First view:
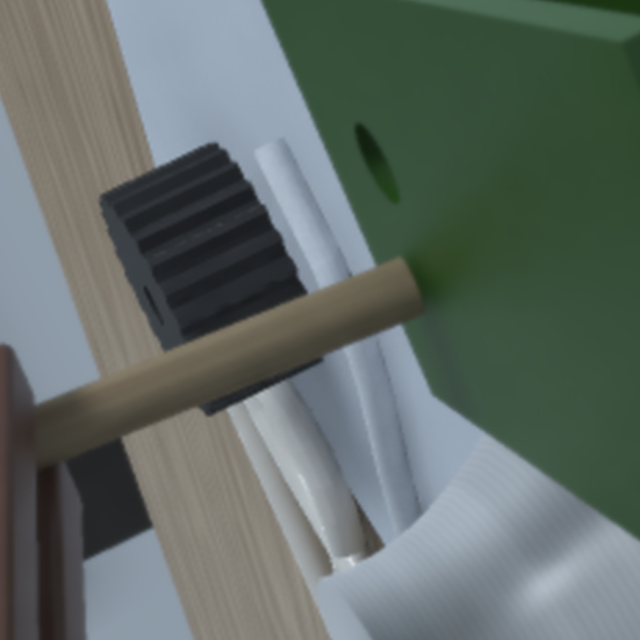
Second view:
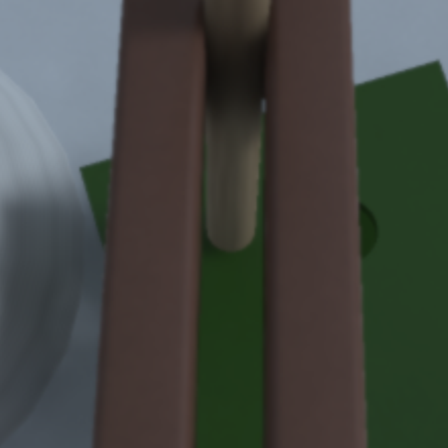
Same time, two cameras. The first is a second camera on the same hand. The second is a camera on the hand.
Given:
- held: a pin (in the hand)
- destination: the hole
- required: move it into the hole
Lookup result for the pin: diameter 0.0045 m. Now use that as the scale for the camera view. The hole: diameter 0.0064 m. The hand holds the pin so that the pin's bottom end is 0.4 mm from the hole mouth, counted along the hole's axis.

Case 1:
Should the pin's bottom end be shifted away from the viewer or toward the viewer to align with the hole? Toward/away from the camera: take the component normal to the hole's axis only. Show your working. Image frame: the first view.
The first view: tip at (412, 286), hole at (377, 163)
The second view: tip at (230, 228), hole at (344, 230)
Let g be the gap along the axis, d the offset away from the first view's camera, and s the offset downward in the first view
s ≈ 8.9 mm
In the first view it looks 1.7 mm out along the axis: 0.97 g + 0.22 d - 0.01 s = 1.7
In the second view it looks -10.4 mm across the axis (right is positive): -0.77 d - 0.64 s = -10.4
Solving: g = 0.5 mm, d = 6.1 mm
=> Toward
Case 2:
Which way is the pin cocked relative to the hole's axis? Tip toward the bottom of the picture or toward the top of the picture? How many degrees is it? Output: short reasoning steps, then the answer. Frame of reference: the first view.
Tip at (412, 286)
20 mm back along its center line: (154, 390)
If it were straight, that would be at (163, 406)
The difference has a component of 17.9 px toward the top of the picture
At about 13.94 px/mm, that's 17.9 / 13.94 = 1.3 mm
Its tail end leans asin(1.3 / 20) = 4° that way, so its tip points toward the bottom of the picture
=> Down, 4°
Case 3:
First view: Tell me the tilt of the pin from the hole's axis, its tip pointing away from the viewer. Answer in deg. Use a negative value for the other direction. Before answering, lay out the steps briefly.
Tip at (412, 286)
20 mm back along its center line: (154, 390)
If it were straight, that would be at (163, 406)
The difference has a component of 2.2 px away from the viewer
At about 1.35 px/mm, that's 2.2 / 1.35 = 1.6 mm
Its tail end leans asin(1.6 / 20) = 5° that way, so its tip points toward the viewer
=> -5
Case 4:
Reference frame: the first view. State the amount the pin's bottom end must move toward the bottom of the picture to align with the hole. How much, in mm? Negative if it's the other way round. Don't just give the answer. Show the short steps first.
Tip at (412, 286), hole at (377, 163)
Gap along the axis ≈ 0.4 mm
Pushed straight in, it lands at (416, 283)
Its miss has a component of 125.2 px toward the bottom of the picture
Scale that way ≈ 14.13 px/mm
Offset = 125.2 / 14.13 = 8.9 mm
=> -8.9
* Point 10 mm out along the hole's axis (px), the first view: (249, 225)
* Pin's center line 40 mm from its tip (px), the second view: (236, 36)
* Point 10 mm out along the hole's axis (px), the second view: (352, 203)
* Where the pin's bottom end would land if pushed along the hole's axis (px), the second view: (230, 229)
